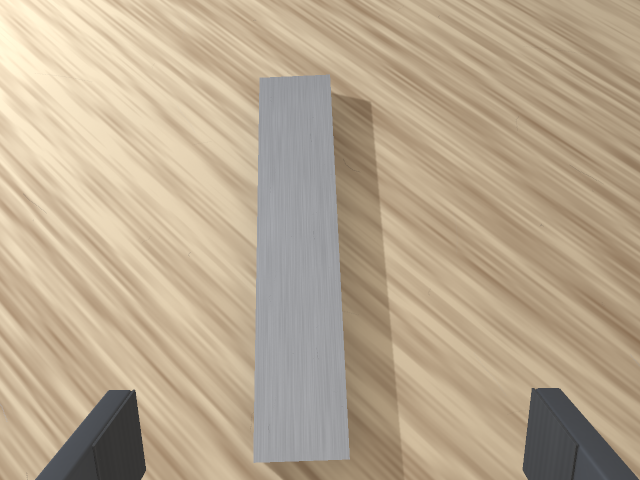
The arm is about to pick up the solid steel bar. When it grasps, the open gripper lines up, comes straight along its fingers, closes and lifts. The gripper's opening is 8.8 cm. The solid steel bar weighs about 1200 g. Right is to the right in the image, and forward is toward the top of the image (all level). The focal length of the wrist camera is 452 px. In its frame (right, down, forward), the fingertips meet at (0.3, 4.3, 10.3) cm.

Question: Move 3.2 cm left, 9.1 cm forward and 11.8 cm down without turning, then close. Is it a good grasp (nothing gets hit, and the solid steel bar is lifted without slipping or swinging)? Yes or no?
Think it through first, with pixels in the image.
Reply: Open fingertips: (191, 241) and (352, 239)
Their height above the table: 1.1 cm
Way in: clear.
The fingers overlap it by 1.5 cm from their tips.
Width at the pads: 4.3 cm
Once gripped, the pads press on it head-on.
Weight: about 1200 g
Center of mass: (298, 244)
The pads can hold that.
Answer: Yes
